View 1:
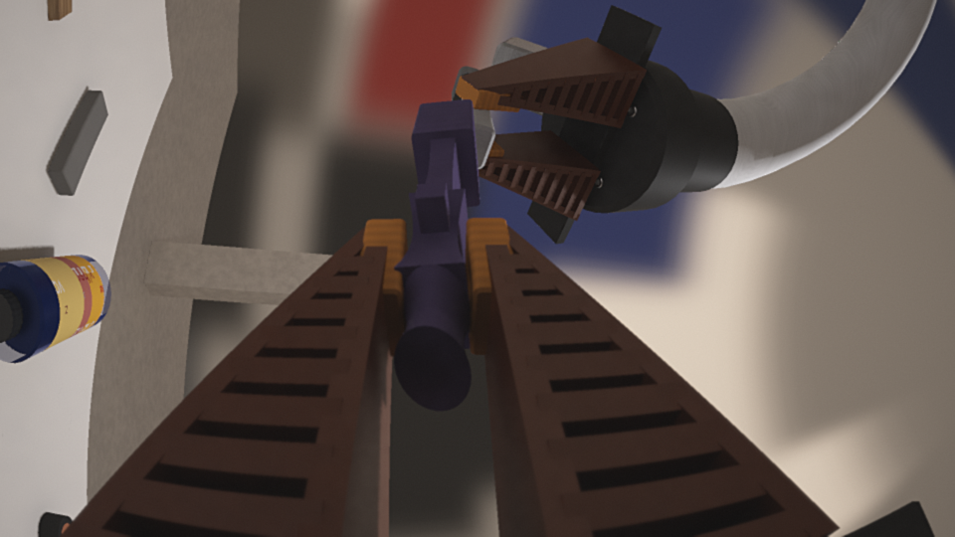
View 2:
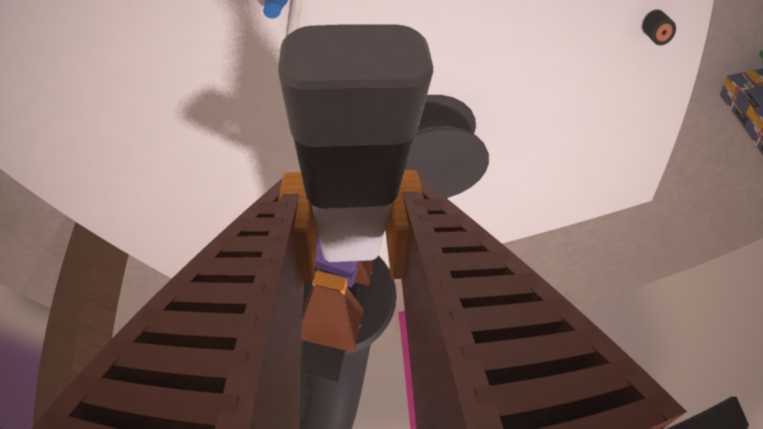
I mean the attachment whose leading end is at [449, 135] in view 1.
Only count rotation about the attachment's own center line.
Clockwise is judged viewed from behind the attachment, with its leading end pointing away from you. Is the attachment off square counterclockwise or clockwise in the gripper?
counterclockwise
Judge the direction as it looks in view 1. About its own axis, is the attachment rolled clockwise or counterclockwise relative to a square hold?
counterclockwise
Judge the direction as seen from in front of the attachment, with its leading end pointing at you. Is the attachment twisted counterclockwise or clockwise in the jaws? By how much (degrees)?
clockwise, 7°
